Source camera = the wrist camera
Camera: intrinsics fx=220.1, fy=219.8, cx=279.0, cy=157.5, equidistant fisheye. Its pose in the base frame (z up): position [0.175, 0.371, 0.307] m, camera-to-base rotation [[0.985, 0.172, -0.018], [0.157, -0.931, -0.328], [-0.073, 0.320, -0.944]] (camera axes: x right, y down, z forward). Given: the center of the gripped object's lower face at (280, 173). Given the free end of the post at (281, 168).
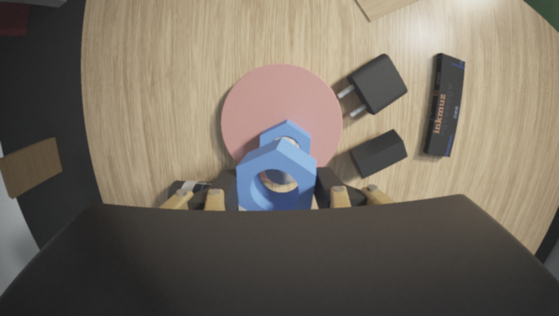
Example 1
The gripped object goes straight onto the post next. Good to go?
No. Tilt the gripped object's rear end 4° right and 3° towards the camera, pivoting on its leading end. Then guide it straight on.
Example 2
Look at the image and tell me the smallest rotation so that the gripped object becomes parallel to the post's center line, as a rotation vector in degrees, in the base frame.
[-3, 4, 0]
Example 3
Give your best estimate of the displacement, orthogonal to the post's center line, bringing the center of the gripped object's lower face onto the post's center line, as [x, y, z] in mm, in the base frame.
[0.2, 0.0, 0.0]
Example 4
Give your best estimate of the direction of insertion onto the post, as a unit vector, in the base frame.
[0.00, 0.00, -1.00]
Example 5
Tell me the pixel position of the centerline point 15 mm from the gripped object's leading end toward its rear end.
(276, 186)
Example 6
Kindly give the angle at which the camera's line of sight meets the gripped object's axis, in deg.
27
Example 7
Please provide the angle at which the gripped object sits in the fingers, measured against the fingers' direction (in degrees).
10
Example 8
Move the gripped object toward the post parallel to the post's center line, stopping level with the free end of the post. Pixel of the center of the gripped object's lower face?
(281, 168)
